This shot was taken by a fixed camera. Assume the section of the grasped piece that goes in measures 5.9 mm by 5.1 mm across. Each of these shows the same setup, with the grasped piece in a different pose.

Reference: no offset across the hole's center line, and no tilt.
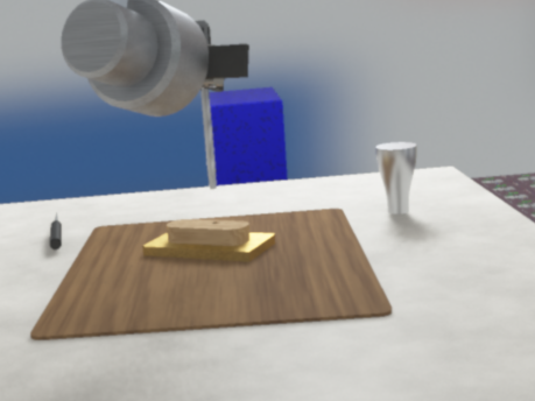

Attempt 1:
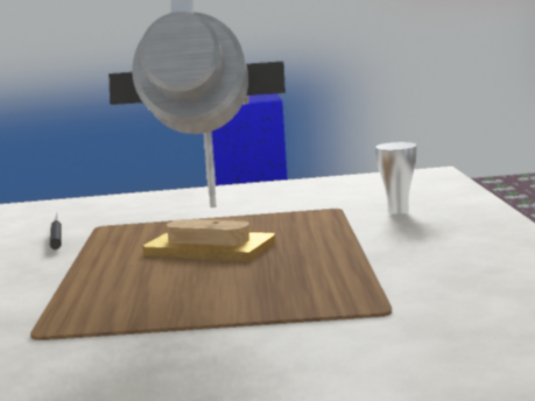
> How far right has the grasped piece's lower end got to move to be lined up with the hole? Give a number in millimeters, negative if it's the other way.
1.2
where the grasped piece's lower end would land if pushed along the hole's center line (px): (214, 221)

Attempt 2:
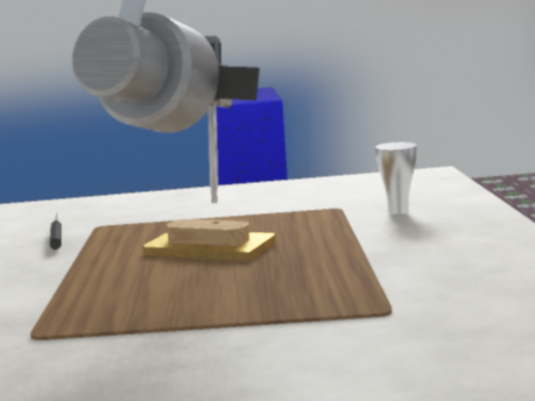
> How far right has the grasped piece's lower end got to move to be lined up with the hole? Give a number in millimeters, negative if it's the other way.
0.0
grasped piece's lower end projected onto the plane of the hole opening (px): (216, 222)

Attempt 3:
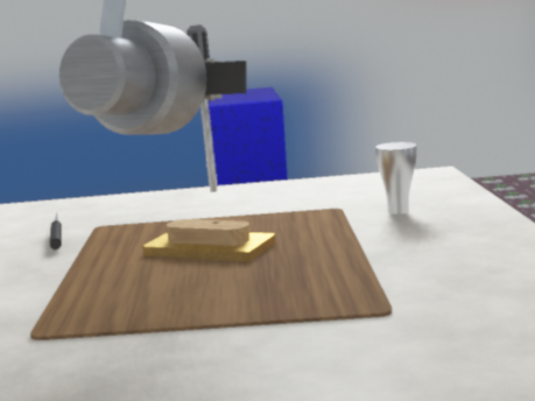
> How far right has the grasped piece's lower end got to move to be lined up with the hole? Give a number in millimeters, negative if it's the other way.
-0.4
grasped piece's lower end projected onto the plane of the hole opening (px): (216, 221)

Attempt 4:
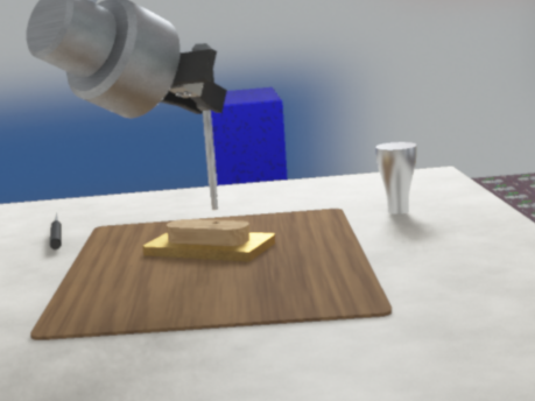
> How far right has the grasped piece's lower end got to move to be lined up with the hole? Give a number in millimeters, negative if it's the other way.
-0.1
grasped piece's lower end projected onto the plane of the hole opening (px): (216, 222)

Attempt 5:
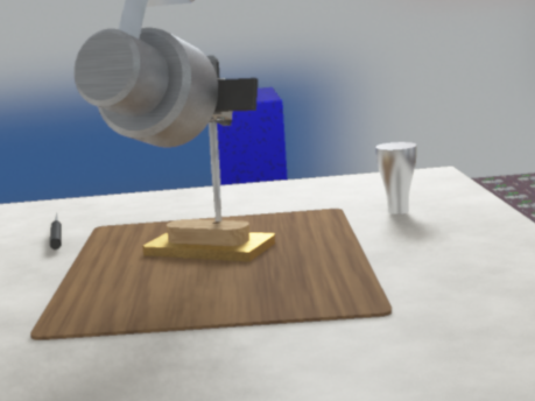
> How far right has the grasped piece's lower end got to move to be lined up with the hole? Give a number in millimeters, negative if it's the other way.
-2.1
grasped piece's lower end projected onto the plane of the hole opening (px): (218, 222)

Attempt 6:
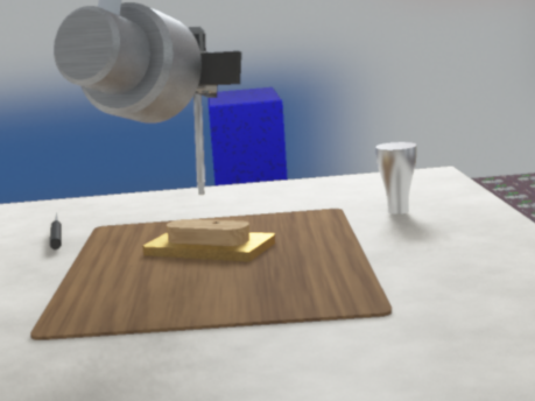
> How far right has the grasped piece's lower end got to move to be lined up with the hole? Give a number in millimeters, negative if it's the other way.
9.2
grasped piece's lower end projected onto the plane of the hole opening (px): (204, 223)

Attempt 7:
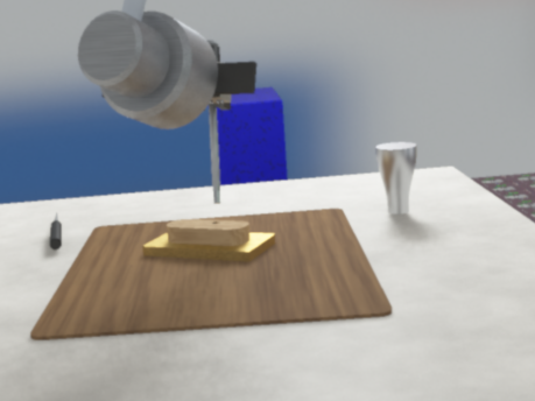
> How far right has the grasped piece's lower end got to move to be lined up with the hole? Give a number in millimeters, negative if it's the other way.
-2.1
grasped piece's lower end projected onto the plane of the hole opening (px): (218, 222)
